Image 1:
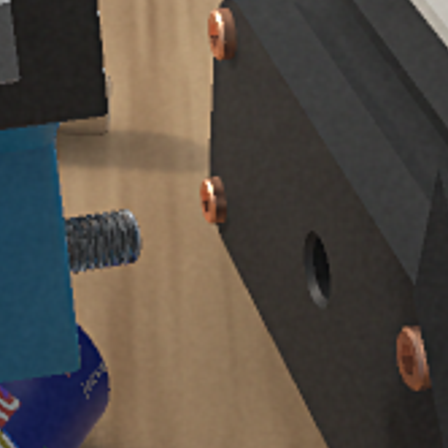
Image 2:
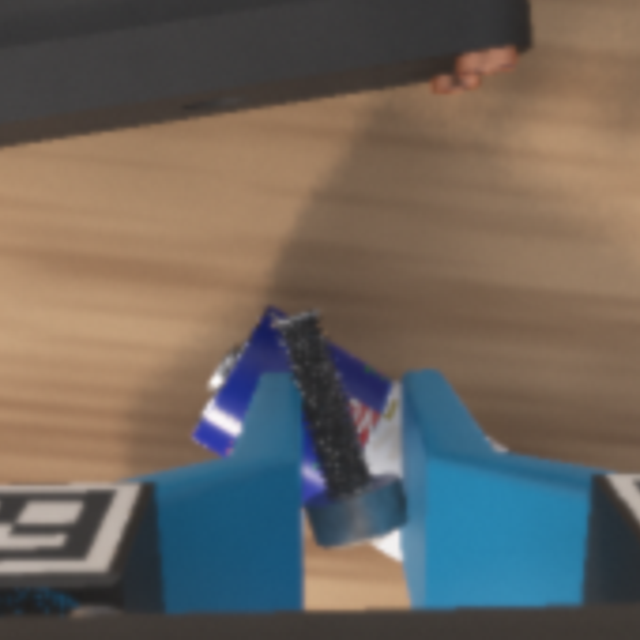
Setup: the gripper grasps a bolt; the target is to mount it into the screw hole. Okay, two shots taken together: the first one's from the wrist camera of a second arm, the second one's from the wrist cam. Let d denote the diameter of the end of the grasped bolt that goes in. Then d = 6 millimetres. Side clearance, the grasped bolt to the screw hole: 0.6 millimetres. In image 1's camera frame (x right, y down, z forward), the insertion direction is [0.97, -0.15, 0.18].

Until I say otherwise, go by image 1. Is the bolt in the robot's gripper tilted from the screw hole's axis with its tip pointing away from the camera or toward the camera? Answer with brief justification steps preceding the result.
If it were straight, the bolt would be seen about 78° from end-on
It's seen about 67° from end-on
Its back end leans 78 - 67 = 11° toward the camera, so its tip points away from the camera
Answer: away
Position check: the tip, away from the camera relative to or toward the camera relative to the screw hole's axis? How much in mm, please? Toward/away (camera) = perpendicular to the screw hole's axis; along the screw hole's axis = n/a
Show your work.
Image 1: tip at (130, 236), screw hole at (316, 269)
Image 2: tip at (296, 315), screw hole at (218, 102)
Let g be the gap along the axis, d the offset away from image 1's camera, and s the offset downward in image 1
s ≈ -6.7 mm
In image 1 it looks 18.8 mm out along the axis: 0.95 g + 0.31 d + 0.01 s = 18.8
In image 2 it looks 4.6 mm across the axis (right is positive): -0.74 d + 0.67 s = 4.6
Solving: g = 23.9 mm, d = -12.3 mm
Answer: toward, 12.3 mm
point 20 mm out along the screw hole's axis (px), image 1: (149, 295)
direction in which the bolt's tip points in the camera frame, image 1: [0.92, -0.17, 0.36]
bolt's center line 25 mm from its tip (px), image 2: (362, 527)
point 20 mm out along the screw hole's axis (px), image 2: (247, 276)
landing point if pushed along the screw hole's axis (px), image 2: (260, 86)
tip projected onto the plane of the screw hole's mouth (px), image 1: (343, 204)
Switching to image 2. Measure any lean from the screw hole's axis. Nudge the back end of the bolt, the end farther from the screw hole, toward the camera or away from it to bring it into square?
Away from it
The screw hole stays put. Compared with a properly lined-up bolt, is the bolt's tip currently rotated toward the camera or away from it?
The tip is rotated 6° away from the camera.
